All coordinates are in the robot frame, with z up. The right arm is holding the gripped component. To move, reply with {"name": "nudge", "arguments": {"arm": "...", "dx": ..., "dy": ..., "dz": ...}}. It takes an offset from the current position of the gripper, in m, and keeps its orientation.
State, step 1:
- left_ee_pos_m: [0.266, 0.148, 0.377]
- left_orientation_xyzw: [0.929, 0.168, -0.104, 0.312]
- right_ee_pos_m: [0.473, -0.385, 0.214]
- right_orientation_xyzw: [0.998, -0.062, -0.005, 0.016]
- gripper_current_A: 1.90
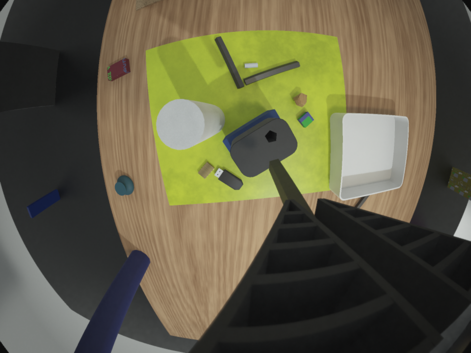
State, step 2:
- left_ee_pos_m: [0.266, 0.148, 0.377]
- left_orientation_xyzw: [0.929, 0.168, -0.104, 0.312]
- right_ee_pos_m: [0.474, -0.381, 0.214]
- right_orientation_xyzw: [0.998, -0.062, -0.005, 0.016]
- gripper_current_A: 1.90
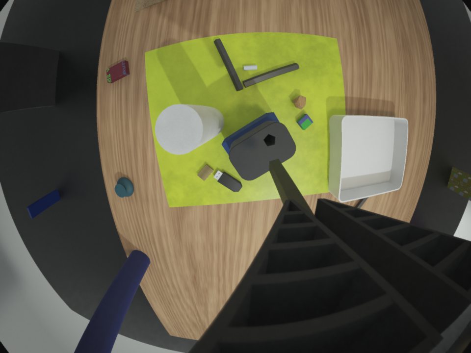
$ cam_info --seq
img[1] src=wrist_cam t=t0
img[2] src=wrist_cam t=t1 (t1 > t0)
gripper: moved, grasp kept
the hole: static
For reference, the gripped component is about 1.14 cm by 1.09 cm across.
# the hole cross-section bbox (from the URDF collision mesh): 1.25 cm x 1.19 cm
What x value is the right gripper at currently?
0.474 m
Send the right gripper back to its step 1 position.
{"name": "nudge", "arguments": {"arm": "right", "dx": -0.001, "dy": -0.004, "dz": 0.000}}
